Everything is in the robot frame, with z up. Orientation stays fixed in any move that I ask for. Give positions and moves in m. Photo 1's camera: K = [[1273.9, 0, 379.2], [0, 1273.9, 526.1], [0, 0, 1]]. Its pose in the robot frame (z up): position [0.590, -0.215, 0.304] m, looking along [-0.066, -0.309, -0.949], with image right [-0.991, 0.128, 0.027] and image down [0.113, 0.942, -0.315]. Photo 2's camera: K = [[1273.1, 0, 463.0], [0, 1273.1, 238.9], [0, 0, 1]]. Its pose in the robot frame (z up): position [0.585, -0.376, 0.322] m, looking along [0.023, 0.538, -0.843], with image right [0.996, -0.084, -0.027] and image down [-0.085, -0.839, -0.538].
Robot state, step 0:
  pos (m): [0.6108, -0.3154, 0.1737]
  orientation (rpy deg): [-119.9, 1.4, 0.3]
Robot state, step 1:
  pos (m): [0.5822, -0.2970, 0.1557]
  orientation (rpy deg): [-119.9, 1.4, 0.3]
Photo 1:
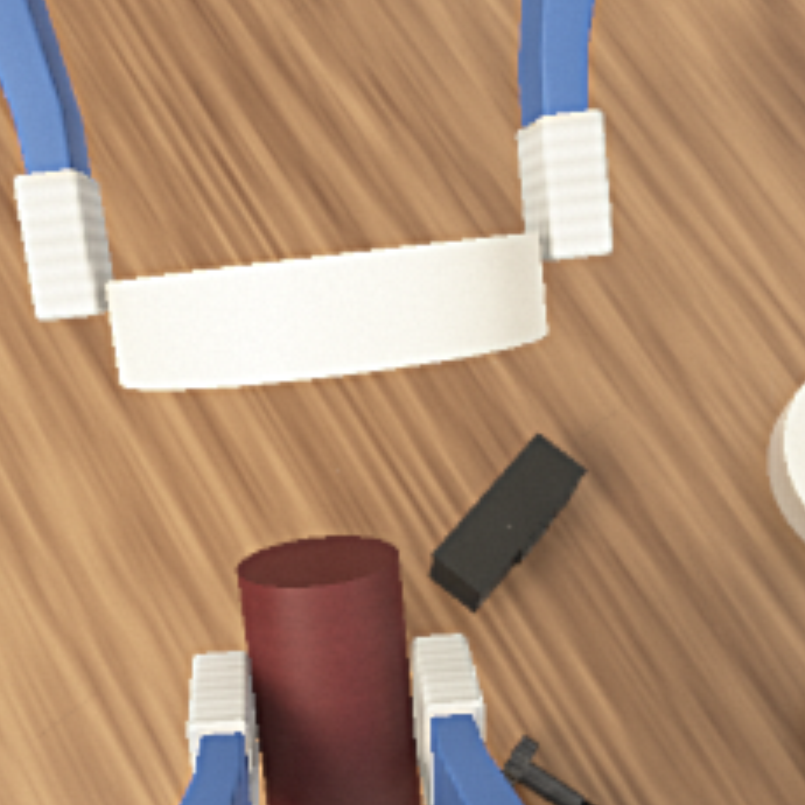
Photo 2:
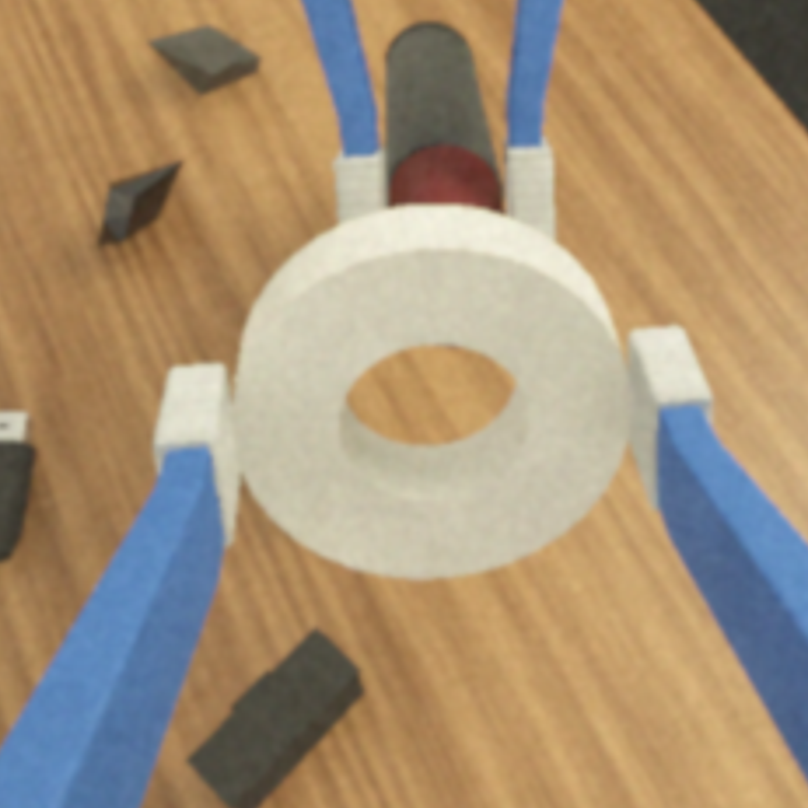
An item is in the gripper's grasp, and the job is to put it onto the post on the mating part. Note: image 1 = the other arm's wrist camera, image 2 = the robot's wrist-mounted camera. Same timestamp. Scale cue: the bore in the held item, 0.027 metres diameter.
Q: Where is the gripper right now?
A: [0.5822, -0.2970, 0.1557]
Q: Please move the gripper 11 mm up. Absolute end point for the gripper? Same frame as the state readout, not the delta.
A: [0.5822, -0.2970, 0.1667]
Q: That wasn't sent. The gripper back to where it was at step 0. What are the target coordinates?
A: [0.6108, -0.3154, 0.1737]
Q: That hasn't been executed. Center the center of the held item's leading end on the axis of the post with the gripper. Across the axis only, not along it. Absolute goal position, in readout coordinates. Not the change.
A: [0.5873, -0.2966, 0.1563]
